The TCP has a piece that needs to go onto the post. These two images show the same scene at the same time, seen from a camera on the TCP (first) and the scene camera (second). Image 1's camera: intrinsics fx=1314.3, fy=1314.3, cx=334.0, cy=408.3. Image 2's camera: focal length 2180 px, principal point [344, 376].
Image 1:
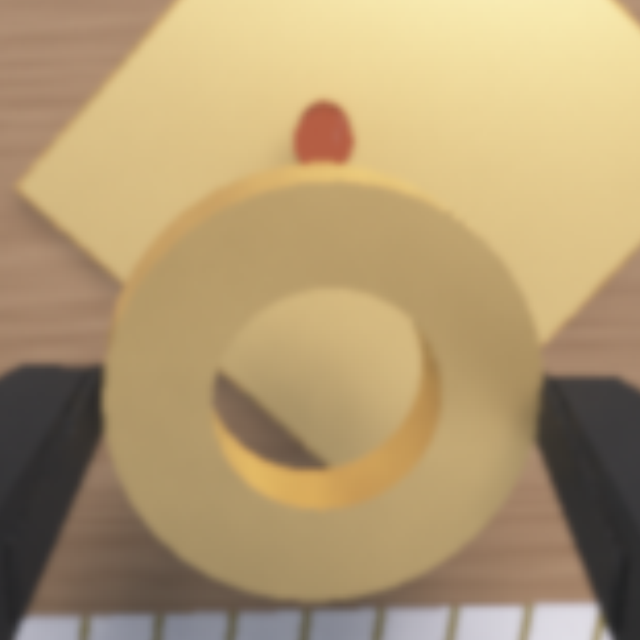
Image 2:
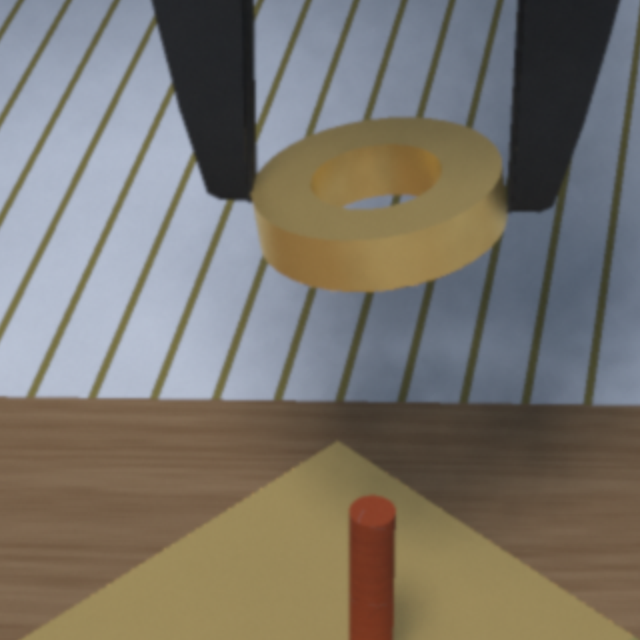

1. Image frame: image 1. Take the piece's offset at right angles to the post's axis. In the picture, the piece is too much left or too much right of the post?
Too much left
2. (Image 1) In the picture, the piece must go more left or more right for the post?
More right
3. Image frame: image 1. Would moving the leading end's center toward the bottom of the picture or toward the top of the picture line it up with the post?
Up
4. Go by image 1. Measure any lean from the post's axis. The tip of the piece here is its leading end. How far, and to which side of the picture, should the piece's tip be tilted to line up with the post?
8° to the right
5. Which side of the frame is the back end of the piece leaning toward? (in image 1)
Right
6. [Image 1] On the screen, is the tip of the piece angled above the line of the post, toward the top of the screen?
Yes
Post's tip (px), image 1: [323, 141]
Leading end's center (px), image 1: [314, 370]
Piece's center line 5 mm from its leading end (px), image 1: [322, 388]
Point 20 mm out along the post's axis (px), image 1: [322, 155]
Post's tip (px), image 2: [372, 510]
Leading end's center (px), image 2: [383, 227]
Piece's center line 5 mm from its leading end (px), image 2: [379, 196]
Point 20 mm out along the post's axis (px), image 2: [373, 406]
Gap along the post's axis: 39 mm
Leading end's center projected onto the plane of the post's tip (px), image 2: [380, 437]
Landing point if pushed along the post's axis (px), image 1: [318, 290]
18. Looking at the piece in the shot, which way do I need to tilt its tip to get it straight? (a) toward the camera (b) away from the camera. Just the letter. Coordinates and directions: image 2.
b
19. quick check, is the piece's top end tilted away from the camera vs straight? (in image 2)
yes
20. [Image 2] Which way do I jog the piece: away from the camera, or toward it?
toward
